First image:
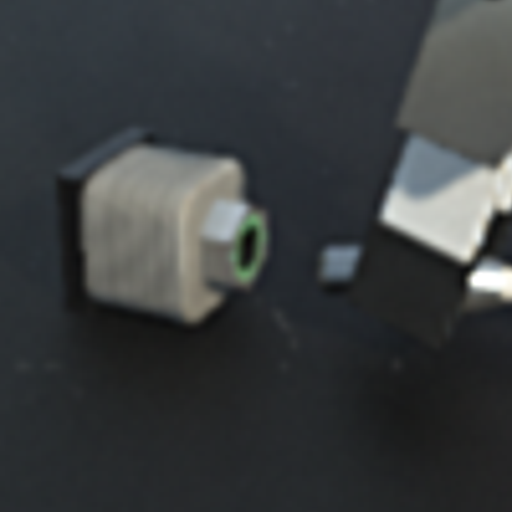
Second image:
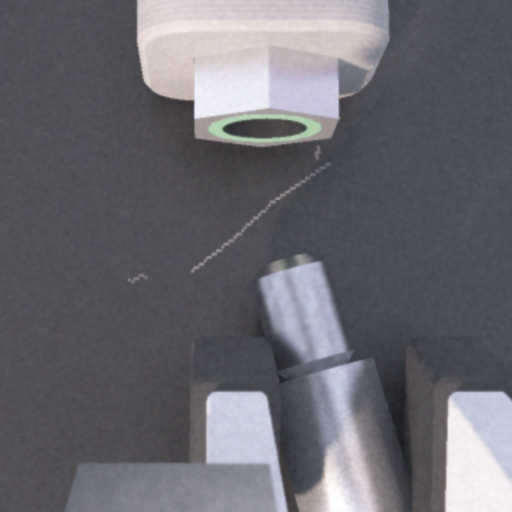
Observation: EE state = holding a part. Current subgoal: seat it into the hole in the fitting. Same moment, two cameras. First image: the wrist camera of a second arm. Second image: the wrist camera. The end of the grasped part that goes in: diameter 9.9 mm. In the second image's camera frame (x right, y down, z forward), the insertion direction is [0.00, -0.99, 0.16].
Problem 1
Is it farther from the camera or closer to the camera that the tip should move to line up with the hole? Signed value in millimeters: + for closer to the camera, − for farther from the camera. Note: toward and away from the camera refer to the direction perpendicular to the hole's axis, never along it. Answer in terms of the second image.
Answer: +3
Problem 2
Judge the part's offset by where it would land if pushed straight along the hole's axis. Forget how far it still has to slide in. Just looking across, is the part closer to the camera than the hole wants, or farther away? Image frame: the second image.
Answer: farther away
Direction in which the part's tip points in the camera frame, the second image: [-0.27, -0.95, 0.15]
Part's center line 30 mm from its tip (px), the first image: (466, 281)
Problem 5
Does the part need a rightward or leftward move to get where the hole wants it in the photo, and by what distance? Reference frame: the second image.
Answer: Leftward, 2 mm
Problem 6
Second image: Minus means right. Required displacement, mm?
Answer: 2 mm
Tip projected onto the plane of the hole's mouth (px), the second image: (284, 134)
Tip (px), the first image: (321, 269)
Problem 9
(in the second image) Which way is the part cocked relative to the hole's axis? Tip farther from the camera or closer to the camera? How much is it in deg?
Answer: Closer, 1°
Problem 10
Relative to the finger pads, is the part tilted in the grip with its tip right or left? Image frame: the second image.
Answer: Left
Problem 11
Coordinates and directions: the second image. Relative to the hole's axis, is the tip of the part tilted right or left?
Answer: Left
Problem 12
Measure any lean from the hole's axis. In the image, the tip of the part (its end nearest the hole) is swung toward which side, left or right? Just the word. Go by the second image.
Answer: left
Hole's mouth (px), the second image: (264, 128)
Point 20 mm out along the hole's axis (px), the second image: (266, 293)
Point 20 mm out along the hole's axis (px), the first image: (335, 265)
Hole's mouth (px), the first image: (248, 247)
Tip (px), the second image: (286, 261)
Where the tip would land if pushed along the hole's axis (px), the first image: (254, 255)
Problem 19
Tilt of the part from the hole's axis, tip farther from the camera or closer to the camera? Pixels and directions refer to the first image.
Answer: Closer
